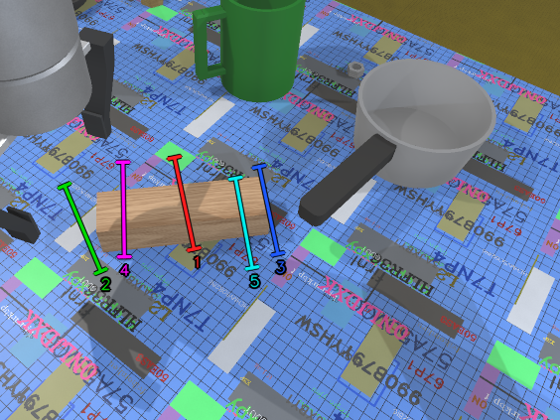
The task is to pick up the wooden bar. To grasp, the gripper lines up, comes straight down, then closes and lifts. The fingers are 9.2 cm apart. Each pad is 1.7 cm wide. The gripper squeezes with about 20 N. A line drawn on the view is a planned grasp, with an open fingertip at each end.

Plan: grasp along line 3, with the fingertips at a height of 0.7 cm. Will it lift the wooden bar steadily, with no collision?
Yes.
